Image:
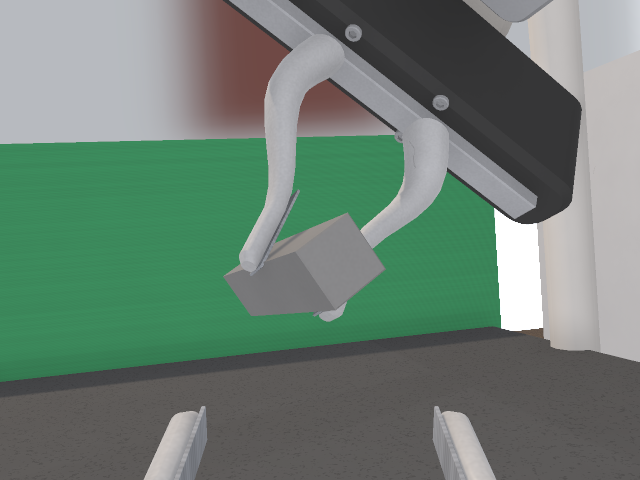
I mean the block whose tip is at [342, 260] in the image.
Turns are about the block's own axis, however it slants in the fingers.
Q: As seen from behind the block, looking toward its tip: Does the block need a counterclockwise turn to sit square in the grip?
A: No
